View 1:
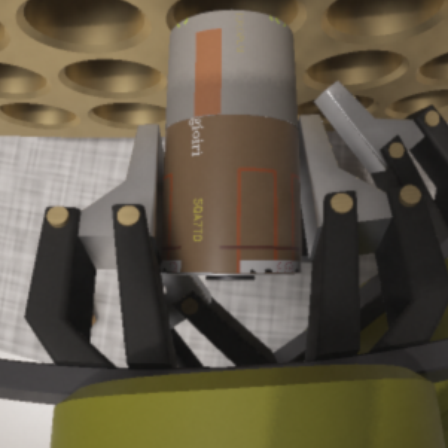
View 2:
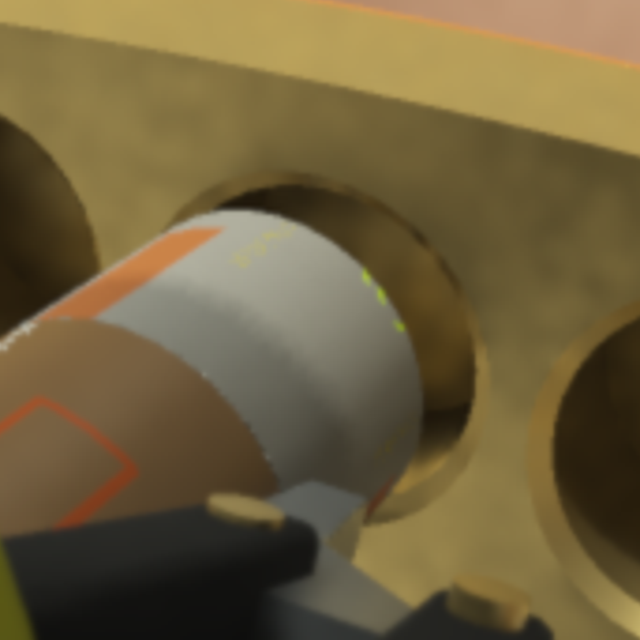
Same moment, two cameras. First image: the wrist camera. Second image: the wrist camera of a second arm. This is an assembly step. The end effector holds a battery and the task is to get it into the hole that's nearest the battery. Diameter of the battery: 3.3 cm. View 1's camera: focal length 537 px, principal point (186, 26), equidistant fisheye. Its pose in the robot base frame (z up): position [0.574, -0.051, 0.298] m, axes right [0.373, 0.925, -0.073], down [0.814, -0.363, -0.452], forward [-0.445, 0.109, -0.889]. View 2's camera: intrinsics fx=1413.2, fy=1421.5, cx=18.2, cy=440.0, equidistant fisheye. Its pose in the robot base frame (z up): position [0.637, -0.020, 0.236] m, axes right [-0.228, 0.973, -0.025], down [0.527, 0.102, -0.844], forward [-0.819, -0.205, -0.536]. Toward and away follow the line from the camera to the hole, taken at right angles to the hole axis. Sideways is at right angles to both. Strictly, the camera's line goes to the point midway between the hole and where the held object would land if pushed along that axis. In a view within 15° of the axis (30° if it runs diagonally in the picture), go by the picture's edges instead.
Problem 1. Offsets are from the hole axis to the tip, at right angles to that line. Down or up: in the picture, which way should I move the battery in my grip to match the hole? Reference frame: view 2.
down

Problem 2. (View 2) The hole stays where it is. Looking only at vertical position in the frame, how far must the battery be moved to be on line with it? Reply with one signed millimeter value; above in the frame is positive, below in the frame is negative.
-2 mm

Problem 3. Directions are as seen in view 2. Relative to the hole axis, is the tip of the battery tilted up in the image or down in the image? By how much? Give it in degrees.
1° down

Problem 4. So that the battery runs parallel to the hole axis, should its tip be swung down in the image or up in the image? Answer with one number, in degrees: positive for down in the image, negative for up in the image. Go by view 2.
-1

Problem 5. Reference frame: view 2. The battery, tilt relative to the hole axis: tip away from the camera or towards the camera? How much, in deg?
1° towards
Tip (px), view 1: (231, 38)
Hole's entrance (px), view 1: (236, 20)
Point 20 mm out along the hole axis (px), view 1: (239, 89)
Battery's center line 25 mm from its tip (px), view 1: (231, 129)
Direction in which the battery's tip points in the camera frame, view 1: [0.03, -0.89, 0.45]
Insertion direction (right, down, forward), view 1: [0.00, -0.89, 0.45]
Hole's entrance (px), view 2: (306, 357)
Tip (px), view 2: (266, 373)
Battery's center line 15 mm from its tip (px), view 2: (186, 442)
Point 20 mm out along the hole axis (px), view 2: (210, 450)
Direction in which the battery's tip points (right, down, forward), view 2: [0.60, -0.44, 0.67]
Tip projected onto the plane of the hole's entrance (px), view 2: (292, 348)
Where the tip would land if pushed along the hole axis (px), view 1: (230, 19)
